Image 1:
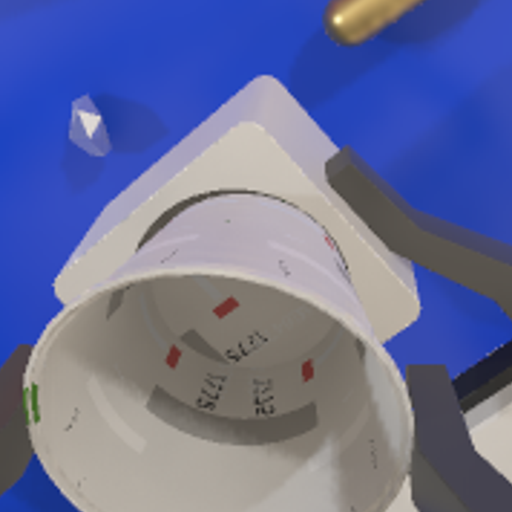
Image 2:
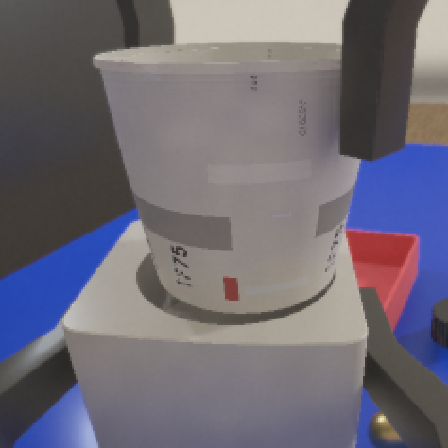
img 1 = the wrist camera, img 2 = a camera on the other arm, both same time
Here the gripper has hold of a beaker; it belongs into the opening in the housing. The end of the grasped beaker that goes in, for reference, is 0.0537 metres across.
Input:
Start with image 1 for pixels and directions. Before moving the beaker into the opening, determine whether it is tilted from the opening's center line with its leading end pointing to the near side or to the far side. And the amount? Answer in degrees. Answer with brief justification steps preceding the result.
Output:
Leading end at (246,286)
50 mm back along its center line: (222,399)
If it were straight, that would be at (222,399)
The difference has a component of 0.0 px to the near side
At about 3.66 px/mm, that's 0.0 / 3.66 = 0.0 mm
Its back end leans asin(0.0 / 50) = 0° that way
Answer: 0°
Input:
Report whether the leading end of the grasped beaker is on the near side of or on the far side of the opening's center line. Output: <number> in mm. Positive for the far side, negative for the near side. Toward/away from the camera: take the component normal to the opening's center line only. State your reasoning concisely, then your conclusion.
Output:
Image 1: leading end at (246,286), opening at (239,293)
Image 2: leading end at (246,264), opening at (235,267)
Let g be the gap along the axis, d the offset away from image 1's camera, and s the offset to the right in image 1
s ≈ 1.4 mm
In image 1 it looks -2.2 mm out along the axis: 0.5 g + 0.86 d - 0.01 s = -2.2
In image 2 it looks 0.9 mm out along the axis: 0.88 g - 0.24 d - 0.42 s = 0.9
Solving: g = 0.9 mm, d = -3.0 mm
Answer: -3.0
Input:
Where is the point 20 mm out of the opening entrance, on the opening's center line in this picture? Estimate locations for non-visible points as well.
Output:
(230,332)
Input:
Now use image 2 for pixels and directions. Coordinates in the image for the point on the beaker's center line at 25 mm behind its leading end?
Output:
(243,187)
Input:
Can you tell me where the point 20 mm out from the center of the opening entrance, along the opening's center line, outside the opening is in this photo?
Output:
(232,207)
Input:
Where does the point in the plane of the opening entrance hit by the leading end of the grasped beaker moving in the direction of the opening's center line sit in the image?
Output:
(246,266)
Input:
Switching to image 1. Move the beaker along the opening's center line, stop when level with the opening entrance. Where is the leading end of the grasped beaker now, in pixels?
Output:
(246,284)
